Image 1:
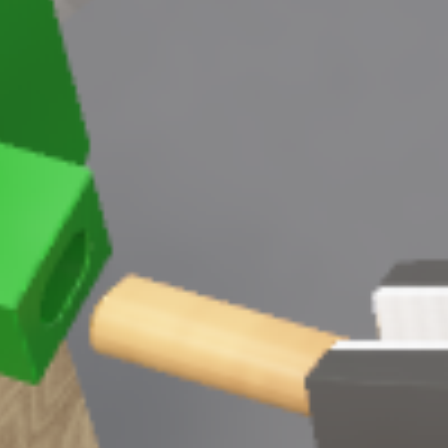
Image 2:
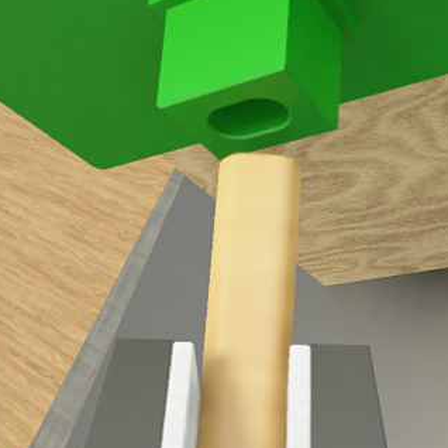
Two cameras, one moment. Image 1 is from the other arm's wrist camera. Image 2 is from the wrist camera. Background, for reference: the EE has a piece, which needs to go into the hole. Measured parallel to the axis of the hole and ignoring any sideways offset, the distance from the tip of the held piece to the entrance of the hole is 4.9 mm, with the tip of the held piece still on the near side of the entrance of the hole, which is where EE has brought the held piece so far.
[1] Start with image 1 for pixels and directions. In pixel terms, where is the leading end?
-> [109, 311]

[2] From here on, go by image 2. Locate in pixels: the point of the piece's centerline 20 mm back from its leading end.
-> [251, 291]

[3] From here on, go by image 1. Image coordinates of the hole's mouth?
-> [66, 278]

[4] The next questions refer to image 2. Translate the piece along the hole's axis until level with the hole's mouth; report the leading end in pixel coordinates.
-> [262, 134]

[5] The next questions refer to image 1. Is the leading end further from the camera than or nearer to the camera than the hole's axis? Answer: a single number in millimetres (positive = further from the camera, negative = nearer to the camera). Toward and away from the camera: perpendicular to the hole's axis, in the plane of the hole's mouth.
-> 3.7

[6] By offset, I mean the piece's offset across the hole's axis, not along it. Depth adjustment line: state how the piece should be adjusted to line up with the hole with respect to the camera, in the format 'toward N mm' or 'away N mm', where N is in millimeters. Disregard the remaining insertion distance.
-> toward 3.7 mm

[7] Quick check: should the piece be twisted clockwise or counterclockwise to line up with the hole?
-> counterclockwise

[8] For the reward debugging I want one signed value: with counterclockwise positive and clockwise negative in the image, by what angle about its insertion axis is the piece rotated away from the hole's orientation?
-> -30°

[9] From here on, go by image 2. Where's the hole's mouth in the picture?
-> [248, 119]

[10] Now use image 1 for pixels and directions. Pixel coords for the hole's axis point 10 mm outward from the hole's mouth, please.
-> [143, 301]

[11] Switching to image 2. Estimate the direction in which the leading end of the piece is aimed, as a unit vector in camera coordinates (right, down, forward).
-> [0.06, -0.96, 0.26]

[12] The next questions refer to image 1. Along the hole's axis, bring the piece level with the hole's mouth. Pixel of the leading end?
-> [71, 300]

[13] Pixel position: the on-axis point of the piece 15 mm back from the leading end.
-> [224, 346]

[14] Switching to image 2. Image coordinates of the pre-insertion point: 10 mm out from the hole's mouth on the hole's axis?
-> [243, 181]

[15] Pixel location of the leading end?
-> [260, 164]

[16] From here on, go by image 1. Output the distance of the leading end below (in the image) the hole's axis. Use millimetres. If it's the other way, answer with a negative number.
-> 2.3

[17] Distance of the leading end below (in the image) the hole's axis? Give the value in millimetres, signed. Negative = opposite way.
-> 2.3
